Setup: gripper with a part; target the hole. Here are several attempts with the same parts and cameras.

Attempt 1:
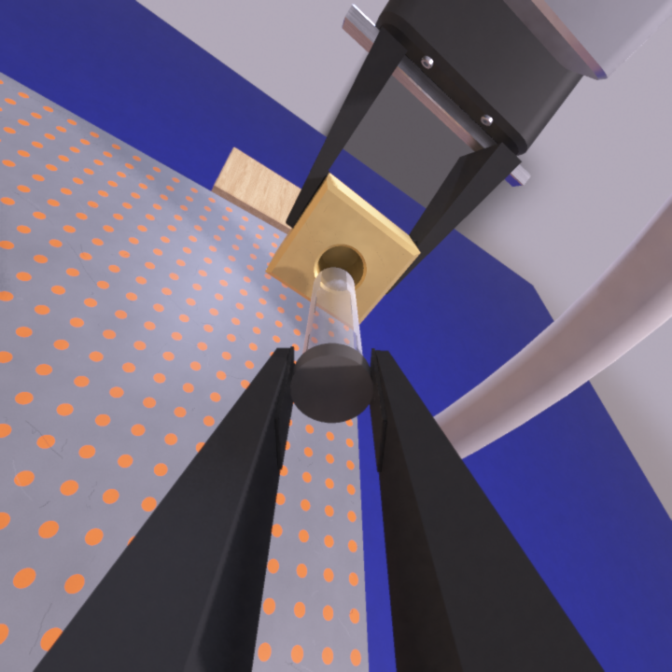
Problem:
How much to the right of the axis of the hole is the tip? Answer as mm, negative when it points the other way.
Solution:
-2.7

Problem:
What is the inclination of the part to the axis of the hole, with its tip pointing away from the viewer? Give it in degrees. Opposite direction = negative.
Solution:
0.4

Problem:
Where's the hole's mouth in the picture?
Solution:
(340, 270)

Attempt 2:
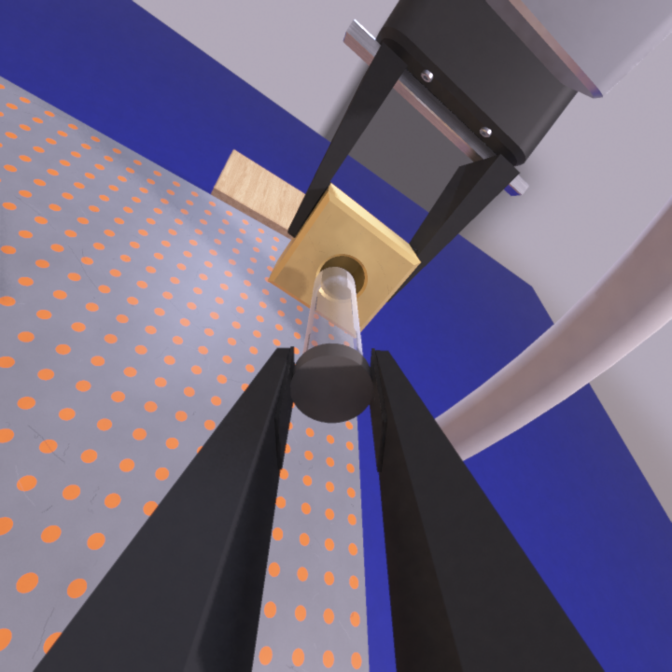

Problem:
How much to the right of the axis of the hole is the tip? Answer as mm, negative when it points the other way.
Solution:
-3.2

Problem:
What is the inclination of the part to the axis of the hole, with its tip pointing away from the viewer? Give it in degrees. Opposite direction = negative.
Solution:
0.0

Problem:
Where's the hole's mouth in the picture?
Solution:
(341, 279)

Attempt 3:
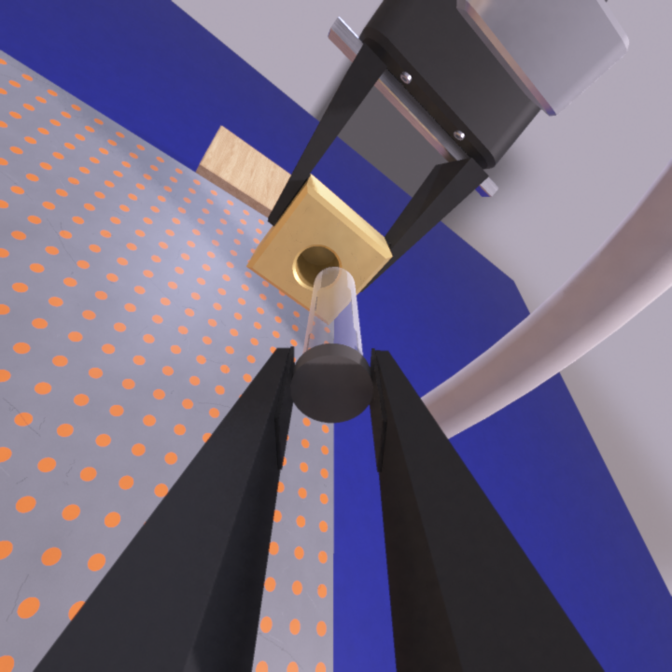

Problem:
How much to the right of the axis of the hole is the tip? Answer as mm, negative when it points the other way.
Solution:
7.8

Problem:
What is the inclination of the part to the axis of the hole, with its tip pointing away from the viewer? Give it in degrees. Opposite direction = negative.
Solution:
2.1

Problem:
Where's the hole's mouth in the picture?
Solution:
(317, 268)
